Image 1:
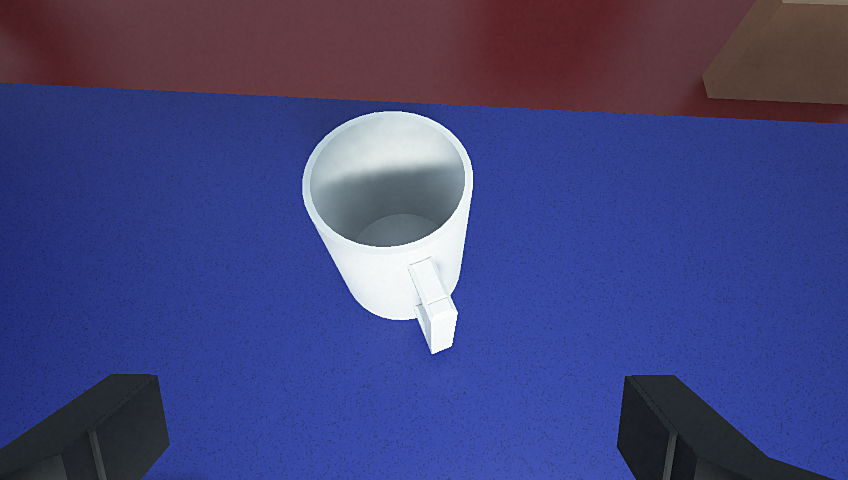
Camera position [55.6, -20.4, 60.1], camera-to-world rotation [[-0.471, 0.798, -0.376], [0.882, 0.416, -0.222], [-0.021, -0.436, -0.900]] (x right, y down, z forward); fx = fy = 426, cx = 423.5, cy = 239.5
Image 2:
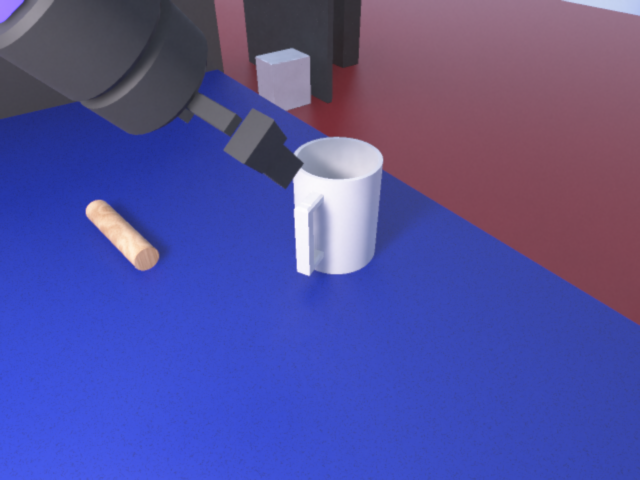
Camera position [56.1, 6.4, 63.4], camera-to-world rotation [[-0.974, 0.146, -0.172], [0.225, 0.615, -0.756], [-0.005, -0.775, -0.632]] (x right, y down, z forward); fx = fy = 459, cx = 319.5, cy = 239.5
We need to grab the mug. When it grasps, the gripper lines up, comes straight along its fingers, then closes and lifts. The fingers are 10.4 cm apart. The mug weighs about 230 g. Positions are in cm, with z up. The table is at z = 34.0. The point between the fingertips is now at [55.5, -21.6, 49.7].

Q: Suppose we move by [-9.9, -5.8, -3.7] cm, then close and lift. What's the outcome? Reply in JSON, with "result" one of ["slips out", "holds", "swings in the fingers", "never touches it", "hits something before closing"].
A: {"result": "never touches it"}

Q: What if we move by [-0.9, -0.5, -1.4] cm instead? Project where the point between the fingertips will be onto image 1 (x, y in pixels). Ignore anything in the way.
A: [395, 373]
